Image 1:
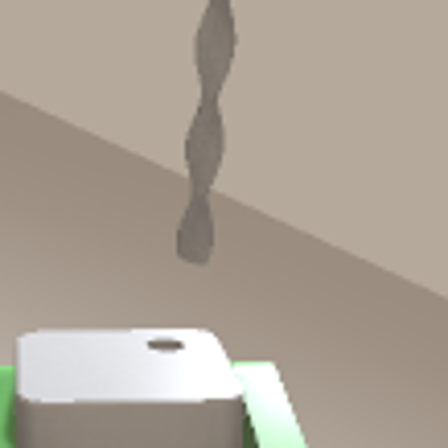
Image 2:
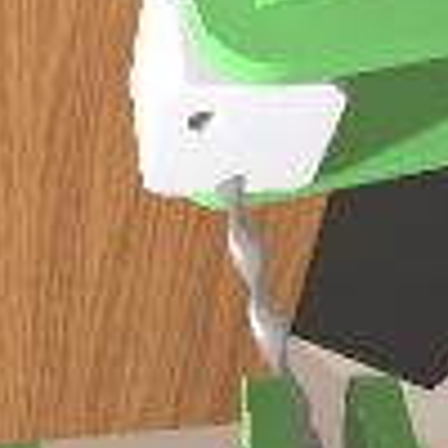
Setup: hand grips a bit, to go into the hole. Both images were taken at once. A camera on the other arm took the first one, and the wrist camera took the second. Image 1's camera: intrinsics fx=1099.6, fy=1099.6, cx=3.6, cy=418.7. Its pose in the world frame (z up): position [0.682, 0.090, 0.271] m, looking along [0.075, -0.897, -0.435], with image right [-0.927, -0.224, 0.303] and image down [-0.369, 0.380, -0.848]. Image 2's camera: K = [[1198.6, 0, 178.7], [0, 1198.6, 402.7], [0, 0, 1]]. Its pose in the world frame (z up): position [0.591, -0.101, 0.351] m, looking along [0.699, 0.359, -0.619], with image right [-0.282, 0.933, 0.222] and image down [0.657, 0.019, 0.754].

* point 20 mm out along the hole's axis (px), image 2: [224, 254]
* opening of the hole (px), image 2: [205, 121]
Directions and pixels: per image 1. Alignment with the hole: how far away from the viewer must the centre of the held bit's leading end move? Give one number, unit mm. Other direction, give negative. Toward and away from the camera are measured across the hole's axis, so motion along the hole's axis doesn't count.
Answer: 1
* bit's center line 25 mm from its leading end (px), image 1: [215, 42]
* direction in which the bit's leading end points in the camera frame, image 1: [-0.02, 0.88, 0.47]
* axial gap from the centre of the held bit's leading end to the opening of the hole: 11 mm
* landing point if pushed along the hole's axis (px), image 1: [188, 348]
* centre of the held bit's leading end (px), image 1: [192, 260]
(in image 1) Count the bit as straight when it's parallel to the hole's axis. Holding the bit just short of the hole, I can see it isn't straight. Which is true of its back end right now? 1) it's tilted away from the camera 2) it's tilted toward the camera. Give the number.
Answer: 2
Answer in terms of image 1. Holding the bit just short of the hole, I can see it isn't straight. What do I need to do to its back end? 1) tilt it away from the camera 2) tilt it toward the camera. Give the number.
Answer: 1
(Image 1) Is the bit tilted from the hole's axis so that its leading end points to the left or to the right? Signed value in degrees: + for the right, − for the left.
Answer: -3
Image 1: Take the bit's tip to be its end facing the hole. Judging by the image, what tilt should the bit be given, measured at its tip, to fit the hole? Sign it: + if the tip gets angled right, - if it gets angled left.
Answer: 3°
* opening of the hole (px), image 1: [165, 345]
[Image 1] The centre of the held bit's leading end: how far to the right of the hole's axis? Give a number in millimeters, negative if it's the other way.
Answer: 3
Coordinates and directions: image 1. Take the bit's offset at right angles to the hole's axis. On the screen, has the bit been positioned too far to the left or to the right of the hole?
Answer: It has been positioned too far to the right.
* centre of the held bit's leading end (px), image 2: [229, 182]
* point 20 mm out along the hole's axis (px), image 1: [171, 184]
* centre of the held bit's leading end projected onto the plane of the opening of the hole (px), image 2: [218, 109]
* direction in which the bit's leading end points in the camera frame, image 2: [-0.22, -0.90, 0.37]
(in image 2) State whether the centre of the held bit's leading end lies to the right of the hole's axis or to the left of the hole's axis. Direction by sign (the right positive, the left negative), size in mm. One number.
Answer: 2
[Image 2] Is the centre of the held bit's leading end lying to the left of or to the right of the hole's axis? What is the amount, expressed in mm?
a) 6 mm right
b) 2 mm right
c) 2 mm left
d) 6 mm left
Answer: b
